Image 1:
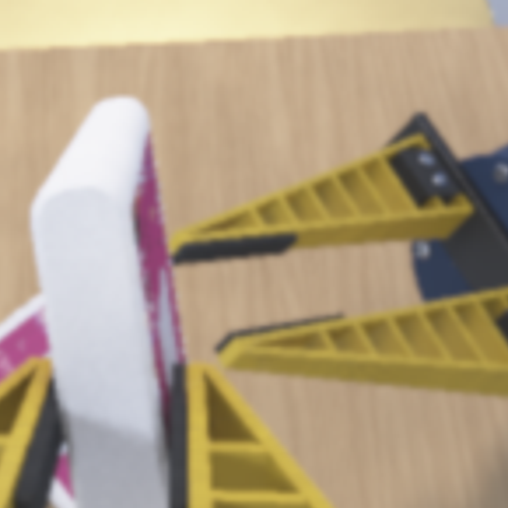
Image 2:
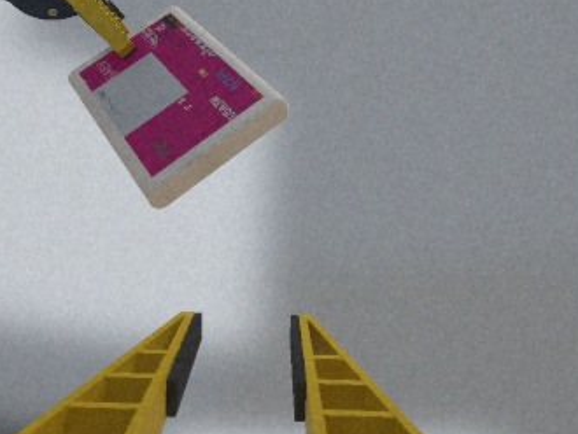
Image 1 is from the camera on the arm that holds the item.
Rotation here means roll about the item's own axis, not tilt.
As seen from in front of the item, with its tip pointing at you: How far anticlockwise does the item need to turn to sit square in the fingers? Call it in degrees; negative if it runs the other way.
11
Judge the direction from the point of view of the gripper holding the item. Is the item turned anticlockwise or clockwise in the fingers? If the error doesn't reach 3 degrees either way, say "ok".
anticlockwise
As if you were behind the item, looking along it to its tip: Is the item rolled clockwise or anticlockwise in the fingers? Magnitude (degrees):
anticlockwise, 11 degrees
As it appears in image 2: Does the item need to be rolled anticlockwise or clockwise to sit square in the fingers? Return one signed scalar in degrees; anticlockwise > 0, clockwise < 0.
11
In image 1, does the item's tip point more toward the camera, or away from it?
away
